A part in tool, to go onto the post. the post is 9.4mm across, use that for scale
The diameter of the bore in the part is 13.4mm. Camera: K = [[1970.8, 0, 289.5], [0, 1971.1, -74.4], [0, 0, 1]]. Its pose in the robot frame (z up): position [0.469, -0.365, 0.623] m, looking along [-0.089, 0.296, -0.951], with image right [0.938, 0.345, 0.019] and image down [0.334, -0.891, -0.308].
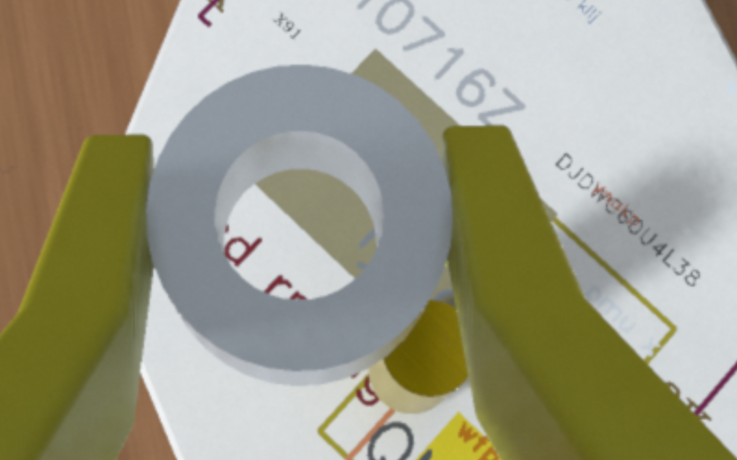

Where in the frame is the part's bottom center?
[300, 244]
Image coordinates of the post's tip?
[429, 347]
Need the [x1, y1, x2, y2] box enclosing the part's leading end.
[162, 108, 438, 385]
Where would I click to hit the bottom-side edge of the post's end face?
[430, 396]
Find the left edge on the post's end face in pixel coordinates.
[381, 347]
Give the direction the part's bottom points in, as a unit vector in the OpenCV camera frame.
[0.01, 0.29, 0.96]
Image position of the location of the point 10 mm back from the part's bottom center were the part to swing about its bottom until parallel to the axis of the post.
[303, 225]
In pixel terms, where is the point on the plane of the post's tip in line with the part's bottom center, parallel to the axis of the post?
[294, 281]
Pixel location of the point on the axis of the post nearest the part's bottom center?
[453, 319]
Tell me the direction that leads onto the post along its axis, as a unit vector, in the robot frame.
[0.00, 0.00, -1.00]
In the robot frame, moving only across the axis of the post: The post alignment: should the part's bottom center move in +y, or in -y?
-y
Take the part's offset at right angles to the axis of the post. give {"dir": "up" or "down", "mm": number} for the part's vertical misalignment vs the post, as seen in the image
{"dir": "up", "mm": 6.4}
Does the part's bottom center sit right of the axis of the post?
No
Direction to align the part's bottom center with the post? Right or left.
Right
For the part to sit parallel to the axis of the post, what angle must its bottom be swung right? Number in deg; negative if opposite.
-2
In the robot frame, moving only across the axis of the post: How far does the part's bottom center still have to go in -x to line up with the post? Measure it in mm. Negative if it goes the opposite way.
-14.7
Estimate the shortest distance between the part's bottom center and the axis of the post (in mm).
14.8 mm
